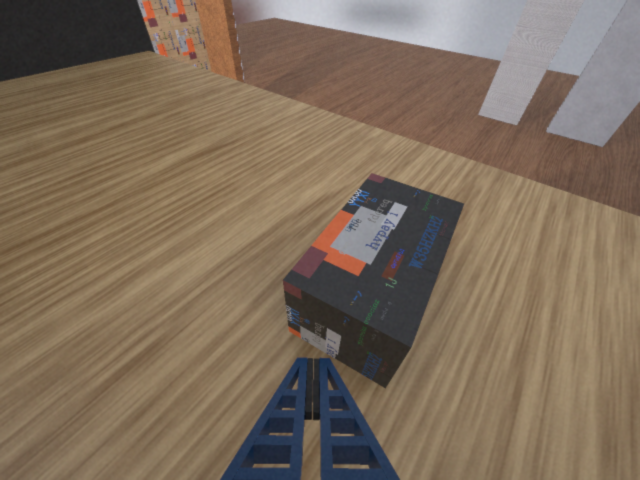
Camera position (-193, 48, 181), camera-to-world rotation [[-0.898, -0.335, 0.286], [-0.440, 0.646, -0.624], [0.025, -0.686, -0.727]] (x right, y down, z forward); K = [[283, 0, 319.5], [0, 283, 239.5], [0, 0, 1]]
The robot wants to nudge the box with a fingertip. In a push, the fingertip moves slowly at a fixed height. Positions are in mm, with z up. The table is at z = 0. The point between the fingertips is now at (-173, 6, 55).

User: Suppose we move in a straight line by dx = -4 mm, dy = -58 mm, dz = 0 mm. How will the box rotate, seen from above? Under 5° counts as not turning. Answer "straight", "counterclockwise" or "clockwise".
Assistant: straight

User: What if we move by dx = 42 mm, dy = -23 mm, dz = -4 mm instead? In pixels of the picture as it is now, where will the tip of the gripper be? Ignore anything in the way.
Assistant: (262, 290)

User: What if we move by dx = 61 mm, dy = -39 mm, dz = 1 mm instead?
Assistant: (249, 251)
